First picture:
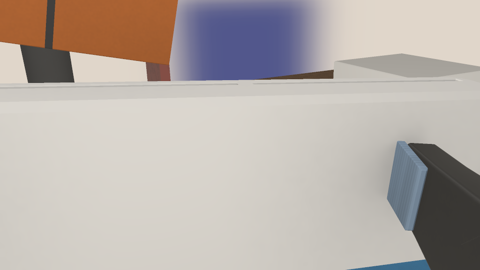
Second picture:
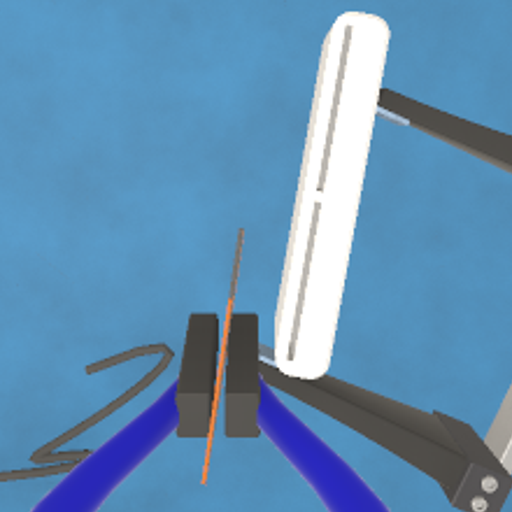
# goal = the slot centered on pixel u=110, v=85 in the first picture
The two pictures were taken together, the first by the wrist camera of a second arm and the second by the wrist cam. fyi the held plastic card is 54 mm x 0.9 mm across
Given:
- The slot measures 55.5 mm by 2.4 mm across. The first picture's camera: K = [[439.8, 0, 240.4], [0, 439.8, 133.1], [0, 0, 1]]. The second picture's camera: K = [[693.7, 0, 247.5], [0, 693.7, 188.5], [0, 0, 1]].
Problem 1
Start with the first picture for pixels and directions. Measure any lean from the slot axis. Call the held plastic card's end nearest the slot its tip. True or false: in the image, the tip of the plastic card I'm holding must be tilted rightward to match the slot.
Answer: True
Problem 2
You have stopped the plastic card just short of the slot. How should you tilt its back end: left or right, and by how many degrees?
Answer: Left, 8.5°
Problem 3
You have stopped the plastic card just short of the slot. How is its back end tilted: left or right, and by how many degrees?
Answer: Right, 8.5°
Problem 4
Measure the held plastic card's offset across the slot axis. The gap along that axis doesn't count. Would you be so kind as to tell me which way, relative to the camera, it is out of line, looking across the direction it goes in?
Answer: Away from the camera
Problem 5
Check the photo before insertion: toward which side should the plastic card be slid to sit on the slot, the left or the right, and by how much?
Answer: The right, 10.3 mm
